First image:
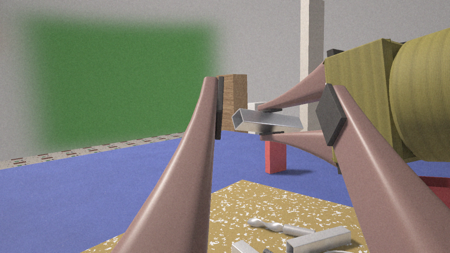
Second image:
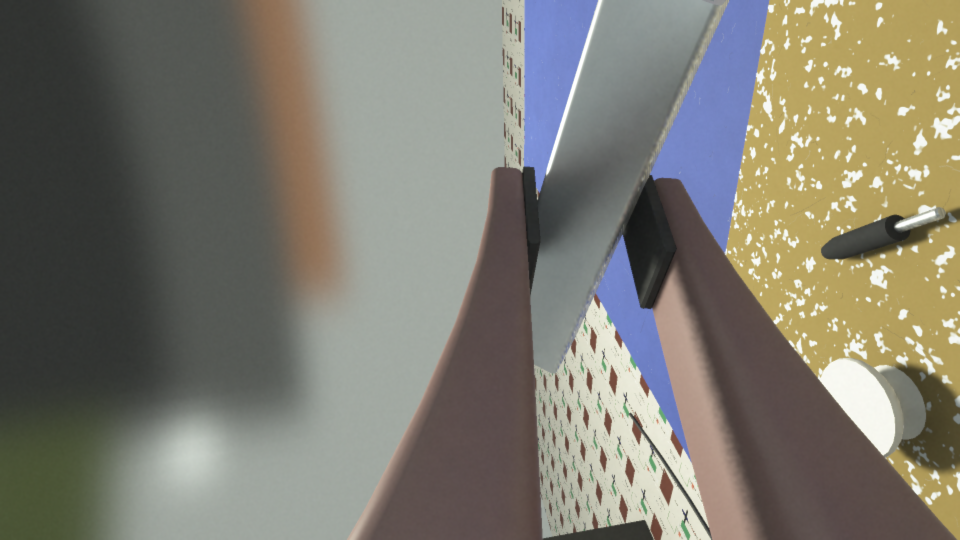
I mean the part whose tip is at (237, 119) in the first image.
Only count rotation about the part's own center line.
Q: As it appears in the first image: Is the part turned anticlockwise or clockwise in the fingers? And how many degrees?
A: 26 degrees anticlockwise
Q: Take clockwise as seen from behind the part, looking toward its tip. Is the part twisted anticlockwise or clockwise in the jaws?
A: clockwise
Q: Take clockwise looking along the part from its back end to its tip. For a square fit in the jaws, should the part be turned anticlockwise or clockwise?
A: anticlockwise
